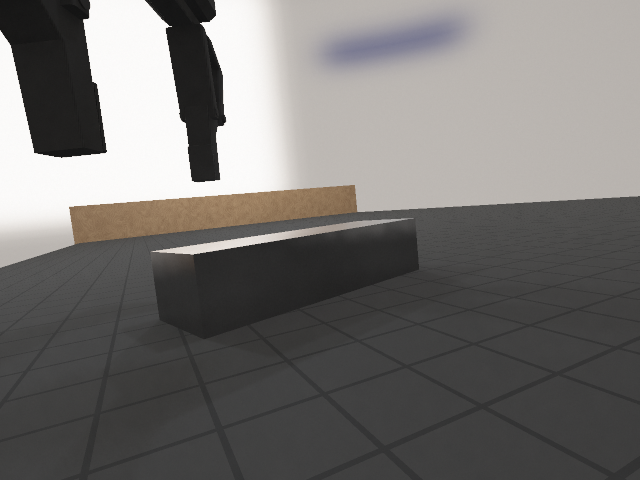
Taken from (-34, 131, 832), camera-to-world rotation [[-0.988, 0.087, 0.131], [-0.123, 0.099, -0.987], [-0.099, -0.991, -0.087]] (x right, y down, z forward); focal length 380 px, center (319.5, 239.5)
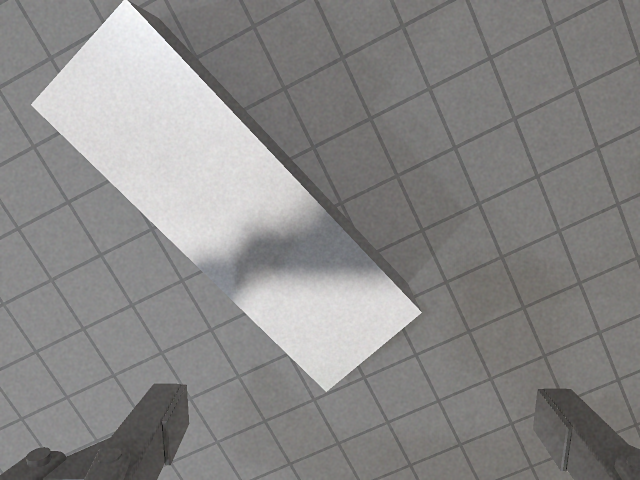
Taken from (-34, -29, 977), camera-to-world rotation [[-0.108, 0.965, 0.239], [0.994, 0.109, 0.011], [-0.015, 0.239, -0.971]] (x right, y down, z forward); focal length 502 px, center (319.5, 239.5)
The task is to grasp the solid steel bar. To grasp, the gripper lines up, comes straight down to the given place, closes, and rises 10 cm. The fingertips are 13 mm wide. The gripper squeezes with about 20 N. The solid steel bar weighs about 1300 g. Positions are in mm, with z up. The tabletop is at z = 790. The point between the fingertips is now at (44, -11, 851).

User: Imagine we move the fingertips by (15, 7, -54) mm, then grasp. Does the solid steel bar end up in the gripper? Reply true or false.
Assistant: false
